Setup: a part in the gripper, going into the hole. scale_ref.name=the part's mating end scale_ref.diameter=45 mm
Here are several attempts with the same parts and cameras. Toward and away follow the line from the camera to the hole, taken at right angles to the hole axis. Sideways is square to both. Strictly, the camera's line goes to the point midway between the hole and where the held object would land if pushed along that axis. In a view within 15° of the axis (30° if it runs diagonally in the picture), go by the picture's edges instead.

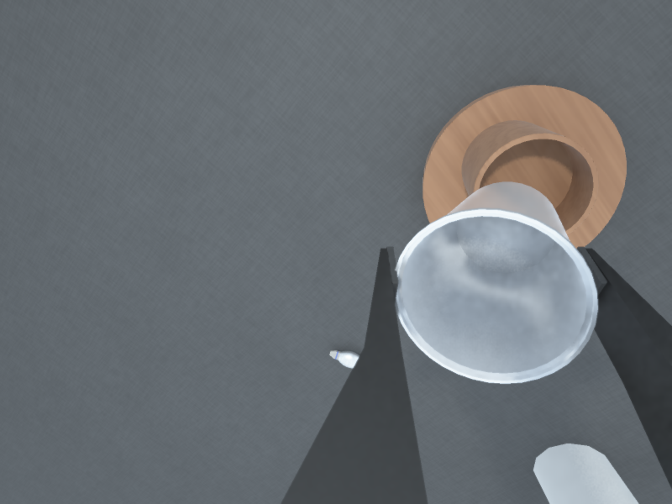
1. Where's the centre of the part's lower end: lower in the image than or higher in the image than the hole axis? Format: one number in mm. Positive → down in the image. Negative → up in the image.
+12
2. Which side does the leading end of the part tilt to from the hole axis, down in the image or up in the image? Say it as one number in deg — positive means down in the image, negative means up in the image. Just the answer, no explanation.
0
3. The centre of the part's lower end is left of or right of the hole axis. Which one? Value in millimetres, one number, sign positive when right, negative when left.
-16
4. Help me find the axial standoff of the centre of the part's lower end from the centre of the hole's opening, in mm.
23

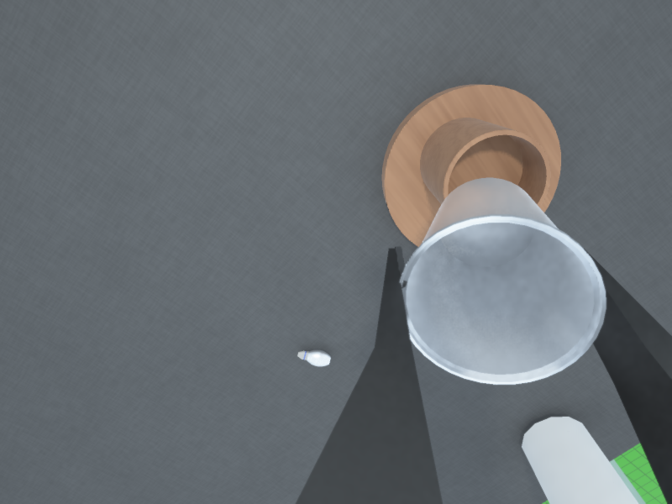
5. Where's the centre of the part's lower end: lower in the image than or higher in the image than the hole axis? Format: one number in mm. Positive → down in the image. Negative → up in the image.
+10
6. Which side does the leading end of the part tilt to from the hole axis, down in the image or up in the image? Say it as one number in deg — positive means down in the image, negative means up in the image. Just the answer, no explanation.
-1
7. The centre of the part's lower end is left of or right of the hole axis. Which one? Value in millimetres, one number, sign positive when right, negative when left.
-17
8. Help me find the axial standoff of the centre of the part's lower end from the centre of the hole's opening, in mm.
36

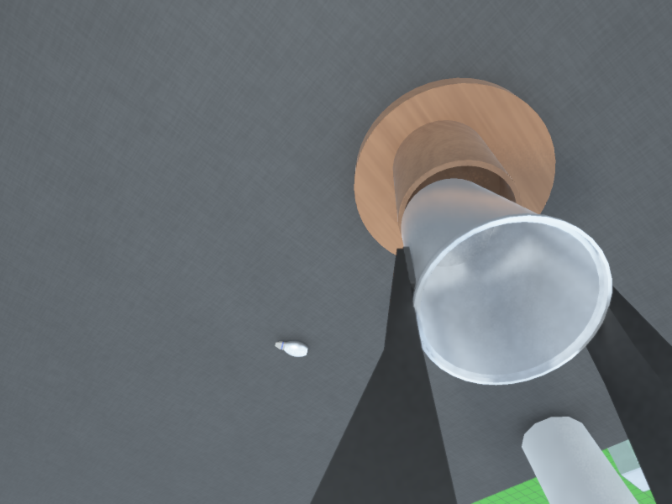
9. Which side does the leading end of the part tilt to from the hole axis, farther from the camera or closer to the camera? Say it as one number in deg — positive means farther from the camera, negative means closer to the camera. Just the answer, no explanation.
+6
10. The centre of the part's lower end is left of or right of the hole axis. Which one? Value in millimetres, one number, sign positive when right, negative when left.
-6
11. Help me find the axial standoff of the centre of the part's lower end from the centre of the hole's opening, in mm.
4

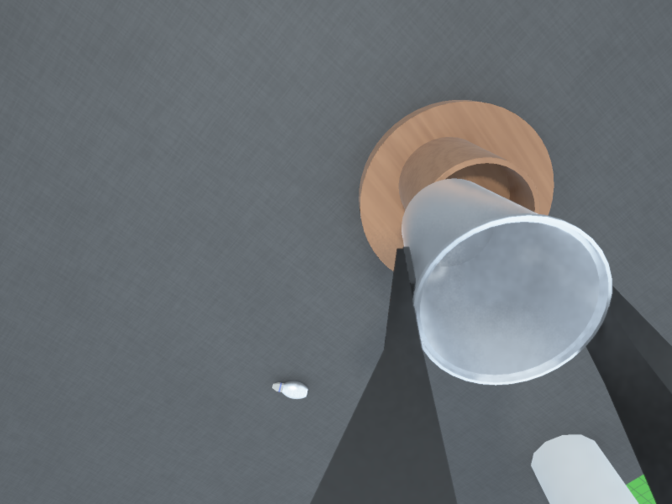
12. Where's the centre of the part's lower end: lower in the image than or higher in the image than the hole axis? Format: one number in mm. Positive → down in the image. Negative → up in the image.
+2
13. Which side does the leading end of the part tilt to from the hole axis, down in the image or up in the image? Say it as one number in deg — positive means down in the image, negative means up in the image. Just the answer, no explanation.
0
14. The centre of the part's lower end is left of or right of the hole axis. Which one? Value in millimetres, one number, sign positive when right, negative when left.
-15
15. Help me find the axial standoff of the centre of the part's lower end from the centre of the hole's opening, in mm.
3

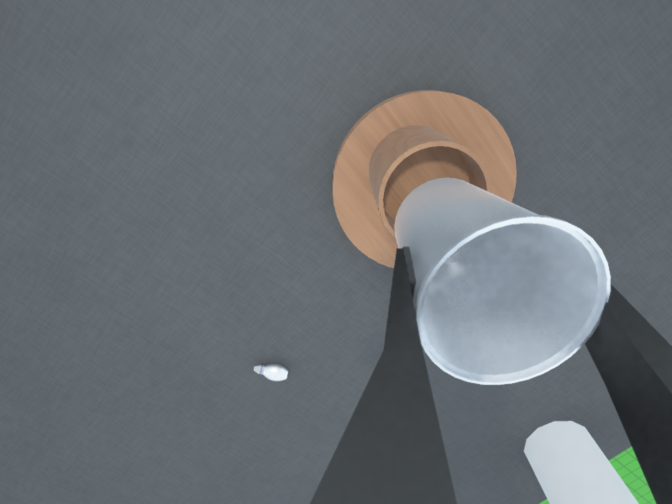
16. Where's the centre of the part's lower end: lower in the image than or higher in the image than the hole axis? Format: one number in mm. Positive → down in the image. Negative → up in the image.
+7
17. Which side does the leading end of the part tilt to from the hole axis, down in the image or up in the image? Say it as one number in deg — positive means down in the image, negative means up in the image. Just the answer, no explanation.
-1
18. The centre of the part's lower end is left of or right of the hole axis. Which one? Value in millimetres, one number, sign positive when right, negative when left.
0
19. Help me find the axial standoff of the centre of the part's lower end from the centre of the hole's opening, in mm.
19
